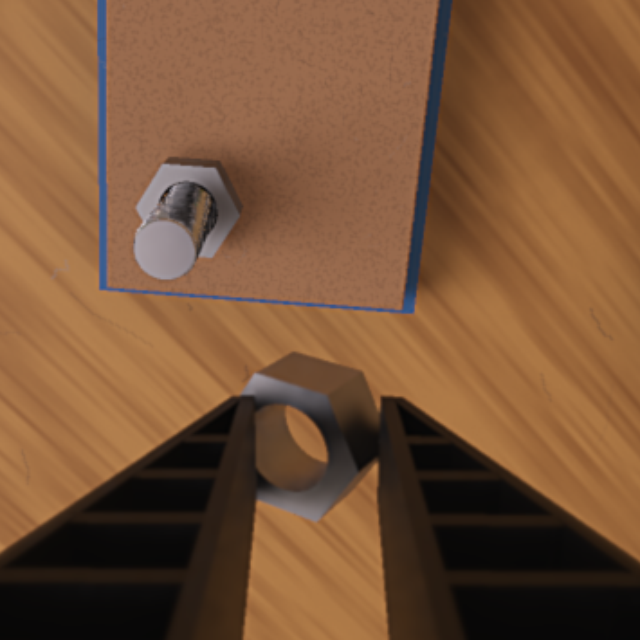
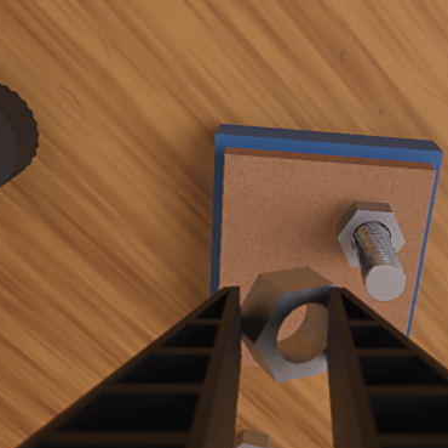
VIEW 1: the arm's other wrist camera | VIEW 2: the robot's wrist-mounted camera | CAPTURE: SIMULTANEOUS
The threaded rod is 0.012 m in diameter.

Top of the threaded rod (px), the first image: (164, 250)
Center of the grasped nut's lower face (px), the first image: (323, 421)
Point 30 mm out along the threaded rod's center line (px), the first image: (135, 299)
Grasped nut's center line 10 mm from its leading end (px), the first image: (287, 448)
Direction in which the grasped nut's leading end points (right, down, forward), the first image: [0.50, -0.33, 0.80]
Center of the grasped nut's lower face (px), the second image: (279, 313)
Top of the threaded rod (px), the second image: (385, 283)
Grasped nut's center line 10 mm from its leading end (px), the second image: (305, 333)
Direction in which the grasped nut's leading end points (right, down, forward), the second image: [-0.49, -0.37, 0.79]
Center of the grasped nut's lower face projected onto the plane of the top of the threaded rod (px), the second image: (281, 236)
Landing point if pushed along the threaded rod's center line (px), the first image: (322, 323)
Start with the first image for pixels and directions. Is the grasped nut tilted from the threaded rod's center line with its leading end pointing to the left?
No
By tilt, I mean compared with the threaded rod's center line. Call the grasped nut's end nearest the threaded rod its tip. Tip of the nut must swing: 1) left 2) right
1
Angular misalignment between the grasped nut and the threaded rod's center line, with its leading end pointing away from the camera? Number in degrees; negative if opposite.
-9
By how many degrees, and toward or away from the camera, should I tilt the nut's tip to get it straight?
9 degrees, away from the camera.
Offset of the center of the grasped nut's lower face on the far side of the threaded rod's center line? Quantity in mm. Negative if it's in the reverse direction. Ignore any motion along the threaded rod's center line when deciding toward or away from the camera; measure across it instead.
+5.7
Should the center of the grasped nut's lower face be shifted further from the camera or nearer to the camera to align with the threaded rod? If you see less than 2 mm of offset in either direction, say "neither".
Nearer
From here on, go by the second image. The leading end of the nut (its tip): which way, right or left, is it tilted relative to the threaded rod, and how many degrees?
Left, 29°
